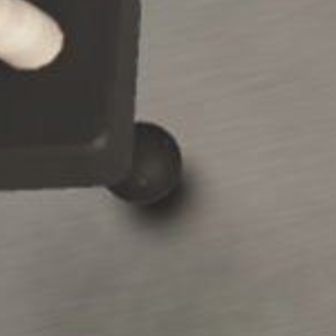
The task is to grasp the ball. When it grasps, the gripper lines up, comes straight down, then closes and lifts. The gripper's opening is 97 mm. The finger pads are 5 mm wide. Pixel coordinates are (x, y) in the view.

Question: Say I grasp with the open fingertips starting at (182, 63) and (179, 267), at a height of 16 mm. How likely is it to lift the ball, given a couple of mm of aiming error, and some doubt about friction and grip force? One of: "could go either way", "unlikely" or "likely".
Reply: unlikely
